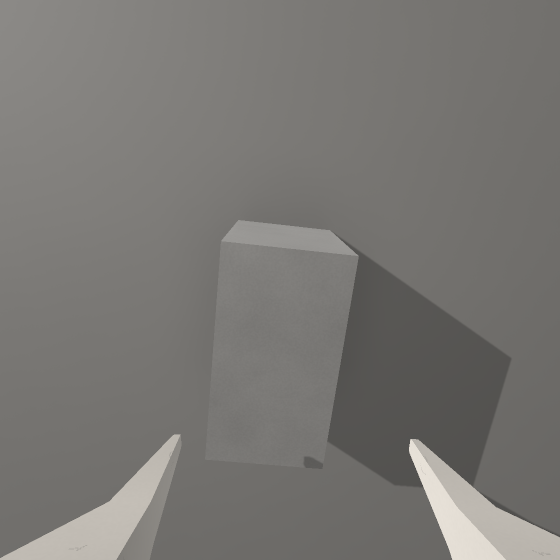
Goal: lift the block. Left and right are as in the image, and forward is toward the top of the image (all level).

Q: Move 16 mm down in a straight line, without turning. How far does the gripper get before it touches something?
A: All the way
